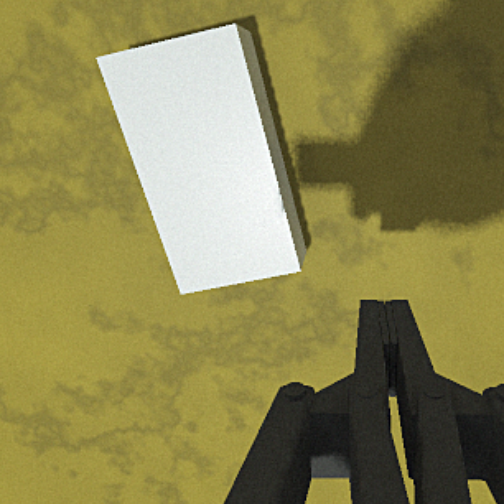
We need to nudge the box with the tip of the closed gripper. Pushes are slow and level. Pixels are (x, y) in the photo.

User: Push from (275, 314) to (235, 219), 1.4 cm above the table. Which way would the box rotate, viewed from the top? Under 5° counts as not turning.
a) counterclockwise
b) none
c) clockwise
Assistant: b
